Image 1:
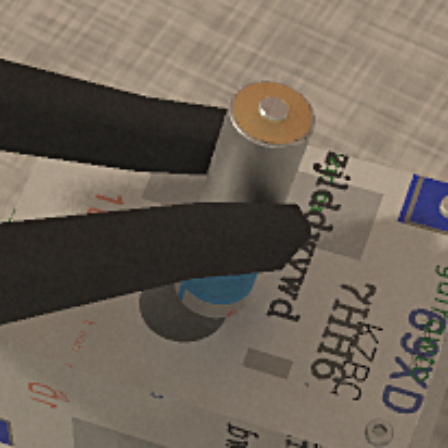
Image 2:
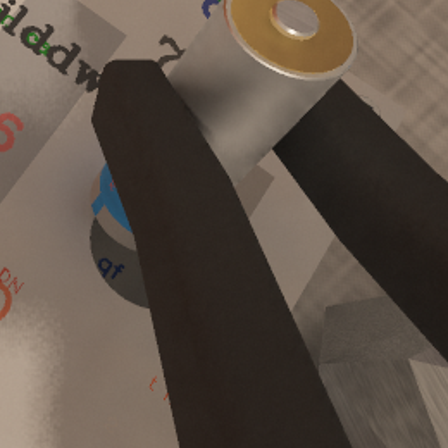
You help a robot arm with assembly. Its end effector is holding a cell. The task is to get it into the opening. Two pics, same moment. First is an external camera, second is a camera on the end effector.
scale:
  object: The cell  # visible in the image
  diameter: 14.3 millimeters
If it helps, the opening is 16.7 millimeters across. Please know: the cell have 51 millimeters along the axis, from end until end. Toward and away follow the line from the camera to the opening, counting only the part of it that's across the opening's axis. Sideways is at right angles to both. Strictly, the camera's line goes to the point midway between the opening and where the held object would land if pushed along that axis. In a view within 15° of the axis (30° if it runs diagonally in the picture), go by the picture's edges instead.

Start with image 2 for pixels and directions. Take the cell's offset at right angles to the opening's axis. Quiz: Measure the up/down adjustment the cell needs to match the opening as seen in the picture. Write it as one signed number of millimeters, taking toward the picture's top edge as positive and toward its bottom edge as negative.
-5.4 mm
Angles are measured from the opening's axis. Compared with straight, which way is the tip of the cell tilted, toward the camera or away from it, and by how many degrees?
Toward the camera, 5°
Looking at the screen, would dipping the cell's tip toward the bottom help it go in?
No
